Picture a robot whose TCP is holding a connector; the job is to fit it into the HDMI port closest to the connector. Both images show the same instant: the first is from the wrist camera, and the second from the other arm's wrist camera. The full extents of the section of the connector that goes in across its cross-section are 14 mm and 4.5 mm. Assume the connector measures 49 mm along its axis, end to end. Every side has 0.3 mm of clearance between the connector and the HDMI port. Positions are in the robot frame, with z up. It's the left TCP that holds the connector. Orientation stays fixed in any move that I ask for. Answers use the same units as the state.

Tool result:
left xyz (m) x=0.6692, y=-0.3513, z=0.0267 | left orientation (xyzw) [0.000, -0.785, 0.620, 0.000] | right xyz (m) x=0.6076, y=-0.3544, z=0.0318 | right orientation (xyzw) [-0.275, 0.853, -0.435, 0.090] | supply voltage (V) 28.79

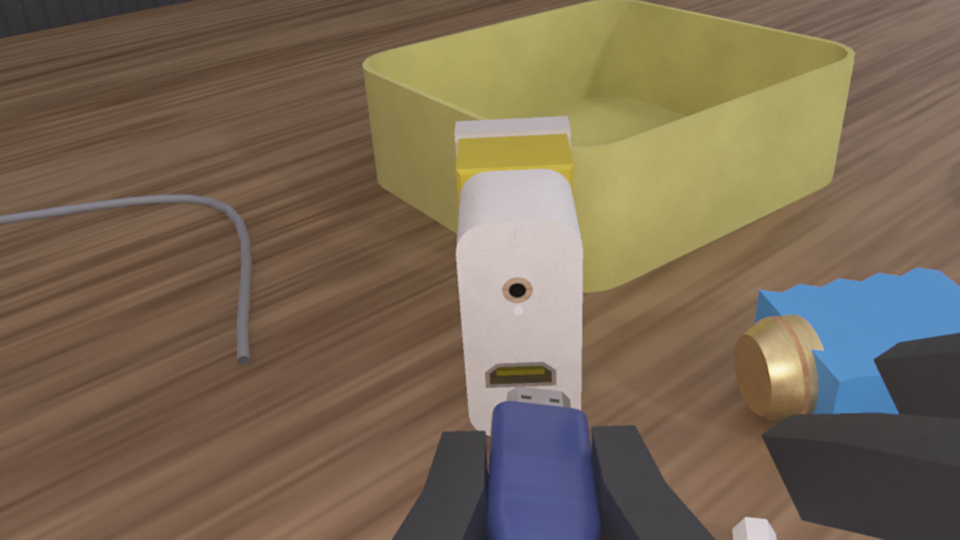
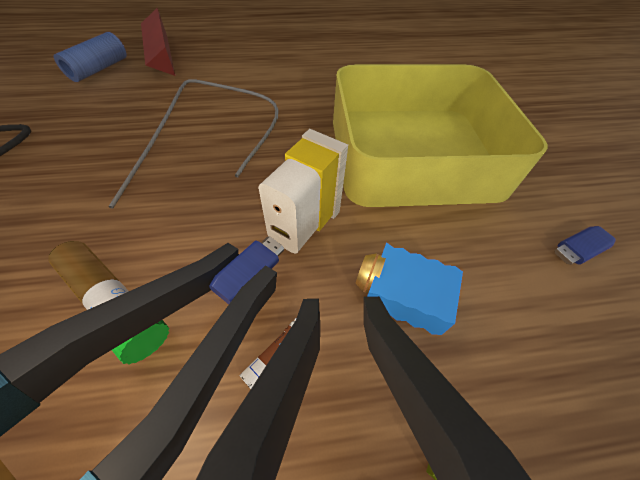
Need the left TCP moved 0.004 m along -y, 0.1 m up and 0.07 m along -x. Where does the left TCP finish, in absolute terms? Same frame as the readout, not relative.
x=0.5992, y=-0.3553, z=0.1267
